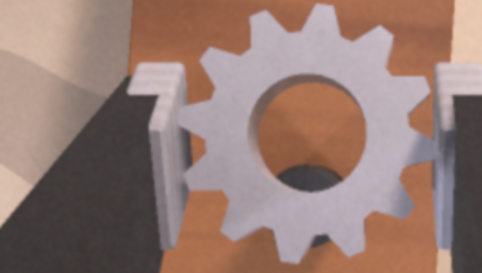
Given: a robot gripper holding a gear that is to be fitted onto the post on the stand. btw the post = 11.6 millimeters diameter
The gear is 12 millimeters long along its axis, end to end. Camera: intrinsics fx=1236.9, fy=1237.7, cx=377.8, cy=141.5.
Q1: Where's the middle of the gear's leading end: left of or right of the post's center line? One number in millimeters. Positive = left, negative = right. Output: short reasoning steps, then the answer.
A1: Leading end at (312,137), post at (305,206)
Gap along the axis ≈ 19.4 mm
Pushed straight on, it lands at (320,141)
Its miss has a component of 15.4 px right
Scale that way ≈ 7.33 px/mm
Offset = 15.4 / 7.33 = 2.1 mm
Answer: -2.1

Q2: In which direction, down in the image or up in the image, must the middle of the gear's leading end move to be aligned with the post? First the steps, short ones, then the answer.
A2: Leading end at (312,137), post at (305,206)
Gap along the axis ≈ 19.4 mm
Pushed straight on, it lands at (320,141)
Its miss has a component of 64.6 px up in the image
Scale that way ≈ 7.34 px/mm
Offset = 64.6 / 7.34 = 8.8 mm
Answer: Down

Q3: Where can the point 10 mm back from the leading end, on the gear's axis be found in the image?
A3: (308,134)

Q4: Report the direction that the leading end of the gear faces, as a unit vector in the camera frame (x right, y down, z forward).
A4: [0.00, 0.04, 1.00]

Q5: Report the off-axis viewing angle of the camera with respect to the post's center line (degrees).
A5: 4
